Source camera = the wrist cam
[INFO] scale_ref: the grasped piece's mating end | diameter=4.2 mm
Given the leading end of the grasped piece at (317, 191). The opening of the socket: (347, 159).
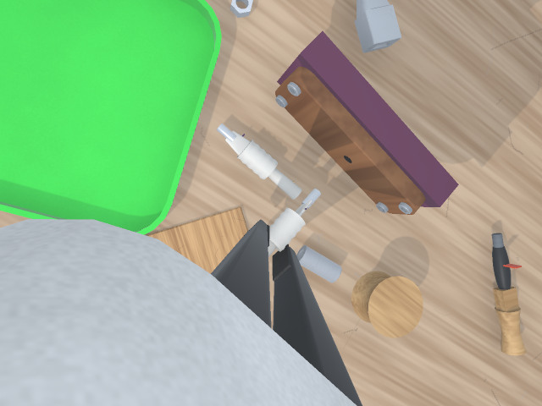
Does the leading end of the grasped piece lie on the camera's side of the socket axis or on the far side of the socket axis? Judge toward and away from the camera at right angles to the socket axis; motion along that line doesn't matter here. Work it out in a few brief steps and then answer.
Leading end at (317, 191), socket at (347, 159)
Gap along the axis ≈ 22.7 mm
Pushed straight in, it lands at (348, 157)
Its miss has a component of 2.2 px towards the camera
Scale that way ≈ 0.79 px/mm
Offset = 2.2 / 0.79 = 2.8 mm
Answer: camera's side
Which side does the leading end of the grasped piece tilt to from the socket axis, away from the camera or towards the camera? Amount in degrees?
away, 3°
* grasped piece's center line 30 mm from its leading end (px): (275, 239)
